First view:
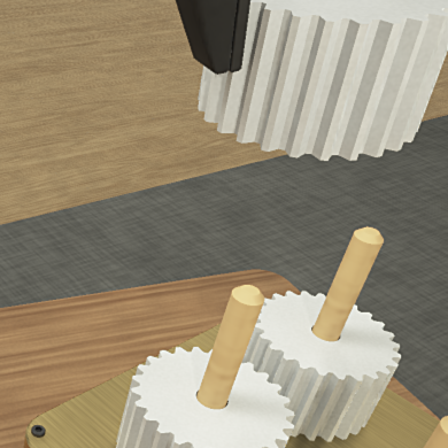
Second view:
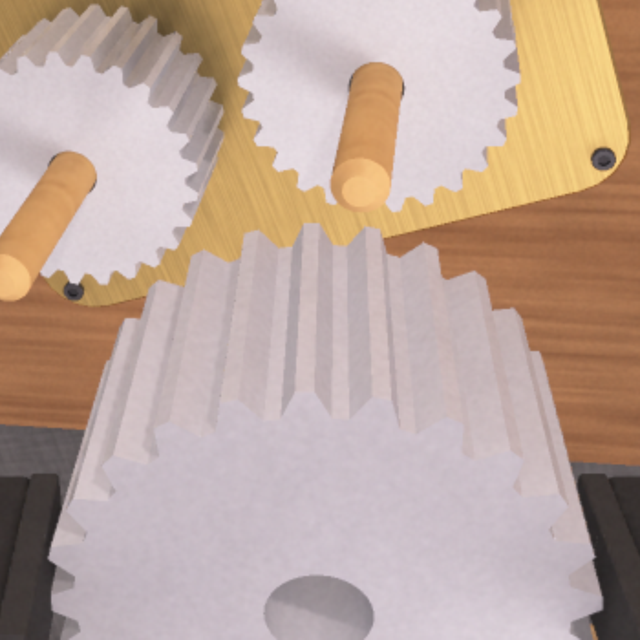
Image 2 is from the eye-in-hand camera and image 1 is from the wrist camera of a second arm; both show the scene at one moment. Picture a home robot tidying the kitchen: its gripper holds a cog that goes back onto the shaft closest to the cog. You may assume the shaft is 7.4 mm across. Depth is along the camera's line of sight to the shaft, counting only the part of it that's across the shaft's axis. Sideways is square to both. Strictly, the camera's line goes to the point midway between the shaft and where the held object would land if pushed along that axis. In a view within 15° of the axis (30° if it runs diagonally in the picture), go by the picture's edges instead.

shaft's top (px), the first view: [250, 290]
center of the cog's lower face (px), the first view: [304, 111]
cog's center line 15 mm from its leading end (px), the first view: [325, 33]
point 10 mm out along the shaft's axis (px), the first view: [263, 252]
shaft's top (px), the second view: [359, 191]
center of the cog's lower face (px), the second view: [322, 418]
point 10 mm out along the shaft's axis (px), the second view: [352, 231]
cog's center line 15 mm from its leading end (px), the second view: [320, 534]
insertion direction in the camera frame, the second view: [0.16, -0.47, 0.87]
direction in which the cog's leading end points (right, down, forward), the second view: [0.08, -0.47, 0.88]
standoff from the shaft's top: 40.9 mm
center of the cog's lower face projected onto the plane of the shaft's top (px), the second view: [356, 211]
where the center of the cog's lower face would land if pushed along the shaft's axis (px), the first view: [244, 283]

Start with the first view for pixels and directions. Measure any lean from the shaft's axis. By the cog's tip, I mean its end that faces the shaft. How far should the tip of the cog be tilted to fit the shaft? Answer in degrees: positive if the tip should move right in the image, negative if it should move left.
-4°

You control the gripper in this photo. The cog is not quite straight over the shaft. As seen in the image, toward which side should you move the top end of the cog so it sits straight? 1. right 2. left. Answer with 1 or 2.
1

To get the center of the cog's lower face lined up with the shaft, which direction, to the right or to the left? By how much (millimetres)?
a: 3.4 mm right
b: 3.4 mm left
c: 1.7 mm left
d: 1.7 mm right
d

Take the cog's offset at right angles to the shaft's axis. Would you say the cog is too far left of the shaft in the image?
Yes

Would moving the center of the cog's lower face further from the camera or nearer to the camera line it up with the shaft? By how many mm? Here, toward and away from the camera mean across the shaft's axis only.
2.2 mm nearer

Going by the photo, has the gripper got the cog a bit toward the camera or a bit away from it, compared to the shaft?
A bit away from the camera, 2.2 mm.

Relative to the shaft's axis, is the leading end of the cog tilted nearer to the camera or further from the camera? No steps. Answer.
further

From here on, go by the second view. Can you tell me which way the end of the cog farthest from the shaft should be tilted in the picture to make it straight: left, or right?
Left

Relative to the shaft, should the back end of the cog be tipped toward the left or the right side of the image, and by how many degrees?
Toward the left side, 5 degrees
